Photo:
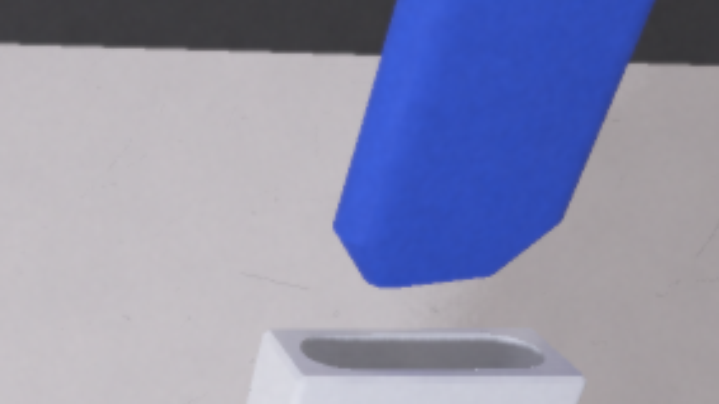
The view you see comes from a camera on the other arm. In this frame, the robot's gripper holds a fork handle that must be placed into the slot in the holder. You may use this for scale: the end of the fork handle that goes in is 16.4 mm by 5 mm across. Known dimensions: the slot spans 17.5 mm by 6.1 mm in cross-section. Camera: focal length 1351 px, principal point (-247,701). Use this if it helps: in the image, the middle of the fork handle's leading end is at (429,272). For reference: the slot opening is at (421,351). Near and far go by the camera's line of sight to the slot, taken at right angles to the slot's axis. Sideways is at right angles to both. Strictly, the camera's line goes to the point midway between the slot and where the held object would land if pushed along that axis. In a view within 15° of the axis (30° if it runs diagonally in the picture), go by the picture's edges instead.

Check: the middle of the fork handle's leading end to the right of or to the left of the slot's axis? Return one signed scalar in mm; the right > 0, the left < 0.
-1.1
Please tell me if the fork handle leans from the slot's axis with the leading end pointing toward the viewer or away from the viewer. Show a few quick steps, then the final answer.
If it were straight, the fork handle would be seen about 71° from end-on
It's seen about 63° from end-on
Its rear end leans 71 - 63 = 8° toward the viewer, so its leading end points away from the viewer
So: Away
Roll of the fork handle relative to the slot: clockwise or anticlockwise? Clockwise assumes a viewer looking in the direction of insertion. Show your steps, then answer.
Across its leading end, its midline runs from (364,280) to (493,264)
Matched to the slot, that would run from (360,275) to (498,270)
So it's rolled about 9° anticlockwise
So: Anticlockwise
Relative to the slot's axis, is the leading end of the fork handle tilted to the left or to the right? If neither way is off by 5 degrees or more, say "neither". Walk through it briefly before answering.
Leading end at (429,272)
10 mm back along its center line: (477,136)
If it were straight, that would be at (473,127)
The difference has a component of 6.0 px to the right
At about 16.15 px/mm, that's 6.0 / 16.15 = 0.4 mm
Its rear end leans asin(0.4 / 10) = 2° that way, so its leading end points to the left
So: neither
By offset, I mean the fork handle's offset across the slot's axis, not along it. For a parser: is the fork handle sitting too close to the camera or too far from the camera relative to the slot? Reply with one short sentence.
It is too far from the camera.
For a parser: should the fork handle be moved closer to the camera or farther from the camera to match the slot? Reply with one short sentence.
It should be moved closer to the camera.
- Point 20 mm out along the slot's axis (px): (514,56)
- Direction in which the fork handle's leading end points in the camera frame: [0.04, 0.68, 0.73]
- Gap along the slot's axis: 5.0 mm
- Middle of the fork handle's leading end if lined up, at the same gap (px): (442,285)
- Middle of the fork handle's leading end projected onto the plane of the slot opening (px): (409,337)
